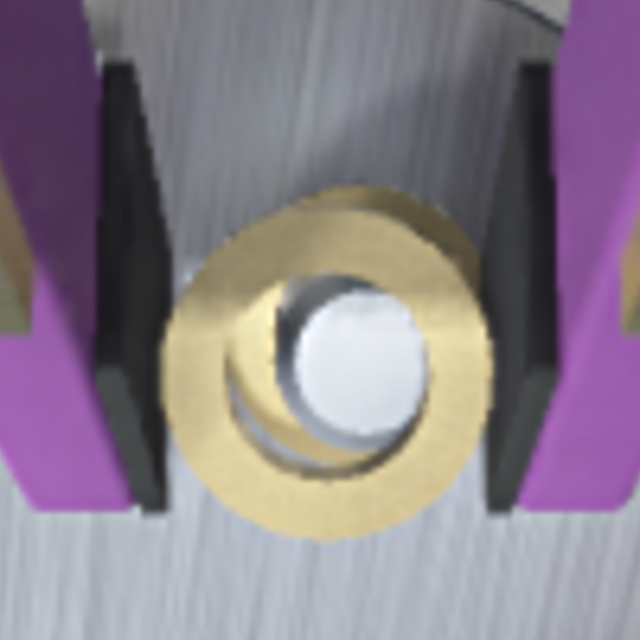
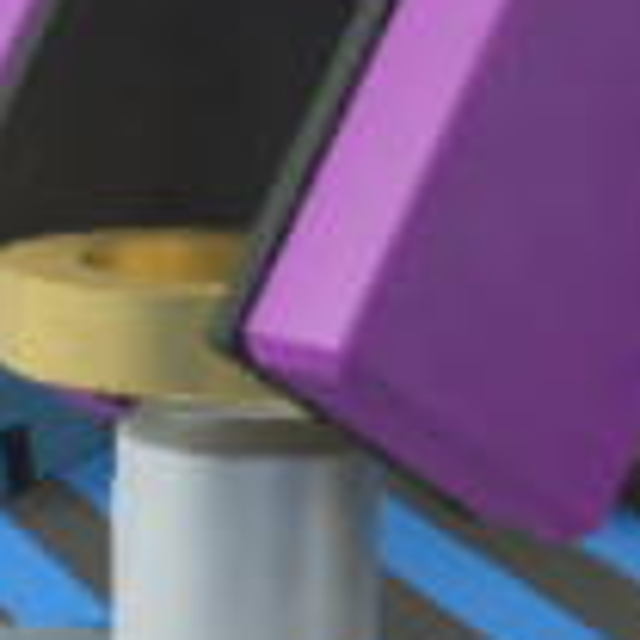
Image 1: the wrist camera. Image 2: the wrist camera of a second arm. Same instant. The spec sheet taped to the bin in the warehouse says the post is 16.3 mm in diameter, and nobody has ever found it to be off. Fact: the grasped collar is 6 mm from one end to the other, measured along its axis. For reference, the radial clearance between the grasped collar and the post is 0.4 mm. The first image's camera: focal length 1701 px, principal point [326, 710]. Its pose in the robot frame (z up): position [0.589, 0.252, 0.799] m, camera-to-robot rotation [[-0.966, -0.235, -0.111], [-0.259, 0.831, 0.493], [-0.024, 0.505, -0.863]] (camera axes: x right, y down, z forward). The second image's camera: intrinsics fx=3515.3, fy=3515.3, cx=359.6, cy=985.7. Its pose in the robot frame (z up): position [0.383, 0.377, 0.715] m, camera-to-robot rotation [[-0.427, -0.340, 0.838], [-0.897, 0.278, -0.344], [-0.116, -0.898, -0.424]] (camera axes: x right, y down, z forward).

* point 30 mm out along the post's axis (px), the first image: [377, 428]
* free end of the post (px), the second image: [250, 399]
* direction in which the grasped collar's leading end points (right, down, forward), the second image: [-0.03, 0.94, 0.34]
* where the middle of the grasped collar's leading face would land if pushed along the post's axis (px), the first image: [326, 364]
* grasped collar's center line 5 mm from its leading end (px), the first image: [326, 377]
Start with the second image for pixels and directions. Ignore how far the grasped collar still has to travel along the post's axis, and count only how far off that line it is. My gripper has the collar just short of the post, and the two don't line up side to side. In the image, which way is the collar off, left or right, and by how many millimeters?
Left, 2.2 mm
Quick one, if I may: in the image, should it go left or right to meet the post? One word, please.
right
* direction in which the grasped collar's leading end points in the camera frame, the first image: [0.00, -0.35, 0.94]
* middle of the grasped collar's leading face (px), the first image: [326, 367]
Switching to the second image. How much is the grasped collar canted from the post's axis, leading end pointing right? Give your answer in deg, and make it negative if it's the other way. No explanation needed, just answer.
0.7
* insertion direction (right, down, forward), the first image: [0.00, -0.34, 0.94]
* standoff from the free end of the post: 1.9 mm
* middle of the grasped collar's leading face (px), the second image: [216, 359]
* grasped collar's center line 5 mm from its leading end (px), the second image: [217, 277]
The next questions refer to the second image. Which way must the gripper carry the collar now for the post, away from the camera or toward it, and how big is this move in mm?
Toward the camera, 2.7 mm.
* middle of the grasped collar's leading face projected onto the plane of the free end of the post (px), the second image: [215, 390]
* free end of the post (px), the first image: [366, 363]
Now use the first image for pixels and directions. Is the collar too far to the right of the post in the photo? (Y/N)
N
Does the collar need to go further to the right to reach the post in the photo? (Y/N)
Y
